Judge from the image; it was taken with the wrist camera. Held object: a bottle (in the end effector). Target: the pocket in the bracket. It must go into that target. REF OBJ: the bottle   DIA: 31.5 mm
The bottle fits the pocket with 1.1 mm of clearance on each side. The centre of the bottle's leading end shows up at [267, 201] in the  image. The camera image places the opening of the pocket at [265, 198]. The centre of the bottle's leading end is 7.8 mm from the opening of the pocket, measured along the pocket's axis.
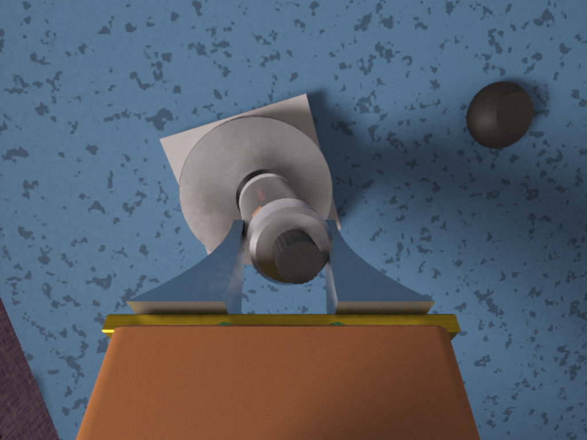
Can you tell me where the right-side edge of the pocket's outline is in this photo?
[294, 193]

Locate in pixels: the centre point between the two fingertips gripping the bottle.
[284, 224]

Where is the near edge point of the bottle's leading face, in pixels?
[263, 177]

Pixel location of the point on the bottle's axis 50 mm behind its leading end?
[283, 231]

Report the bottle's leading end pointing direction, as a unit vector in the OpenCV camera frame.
[-0.20, -0.31, 0.93]

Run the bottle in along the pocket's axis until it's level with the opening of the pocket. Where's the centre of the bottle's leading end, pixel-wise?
[267, 197]

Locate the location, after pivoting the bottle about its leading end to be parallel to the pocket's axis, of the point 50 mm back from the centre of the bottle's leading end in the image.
[274, 233]

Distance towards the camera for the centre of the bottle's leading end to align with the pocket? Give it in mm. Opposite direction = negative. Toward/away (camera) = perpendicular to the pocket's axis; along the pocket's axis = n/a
-0.3

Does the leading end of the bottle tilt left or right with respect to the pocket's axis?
left

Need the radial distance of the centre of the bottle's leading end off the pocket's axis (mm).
1.1 mm
